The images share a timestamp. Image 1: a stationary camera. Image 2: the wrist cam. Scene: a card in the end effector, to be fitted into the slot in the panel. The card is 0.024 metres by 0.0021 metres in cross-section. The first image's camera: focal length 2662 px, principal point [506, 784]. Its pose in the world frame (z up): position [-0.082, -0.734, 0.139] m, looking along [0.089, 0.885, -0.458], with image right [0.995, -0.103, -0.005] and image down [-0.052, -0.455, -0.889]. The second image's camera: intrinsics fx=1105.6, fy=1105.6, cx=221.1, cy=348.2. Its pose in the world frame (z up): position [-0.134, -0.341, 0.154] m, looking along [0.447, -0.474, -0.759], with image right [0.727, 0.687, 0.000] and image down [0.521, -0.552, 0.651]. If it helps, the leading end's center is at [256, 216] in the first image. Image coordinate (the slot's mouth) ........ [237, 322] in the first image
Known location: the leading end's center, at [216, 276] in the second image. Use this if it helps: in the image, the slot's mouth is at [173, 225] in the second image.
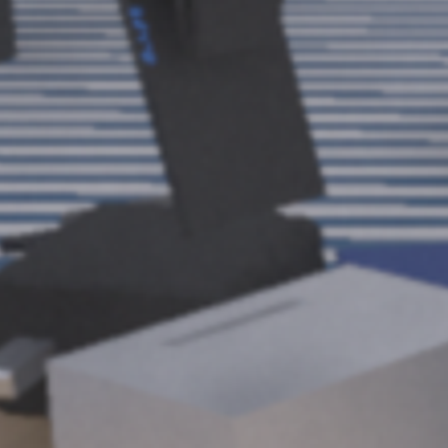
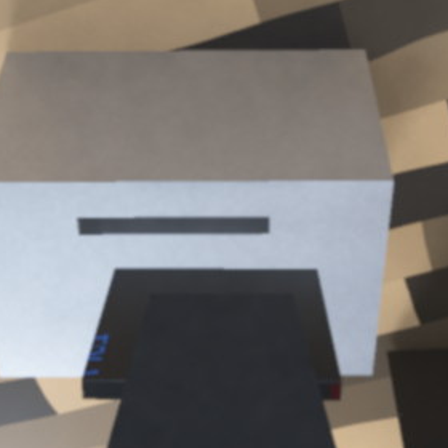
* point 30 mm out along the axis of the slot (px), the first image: [224, 83]
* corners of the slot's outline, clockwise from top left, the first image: [158, 343], [297, 298], [312, 301], [173, 347]
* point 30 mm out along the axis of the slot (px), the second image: [164, 384]
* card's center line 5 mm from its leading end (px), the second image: [215, 290]
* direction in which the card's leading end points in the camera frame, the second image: [0.01, -0.39, 0.92]
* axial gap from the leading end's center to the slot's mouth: 12 mm
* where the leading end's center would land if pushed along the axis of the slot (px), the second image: [216, 218]
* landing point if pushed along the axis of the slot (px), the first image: [261, 310]
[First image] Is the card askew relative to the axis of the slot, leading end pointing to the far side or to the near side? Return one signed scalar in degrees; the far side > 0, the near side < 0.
-12.6
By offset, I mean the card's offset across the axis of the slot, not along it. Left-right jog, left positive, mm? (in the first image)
3 mm
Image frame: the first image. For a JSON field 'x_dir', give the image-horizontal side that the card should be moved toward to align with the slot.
left
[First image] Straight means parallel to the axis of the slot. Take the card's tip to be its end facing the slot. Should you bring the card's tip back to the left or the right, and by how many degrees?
The left, 12.4°
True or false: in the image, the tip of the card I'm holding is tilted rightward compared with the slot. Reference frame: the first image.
True
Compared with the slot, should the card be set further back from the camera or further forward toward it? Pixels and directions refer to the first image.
Further forward
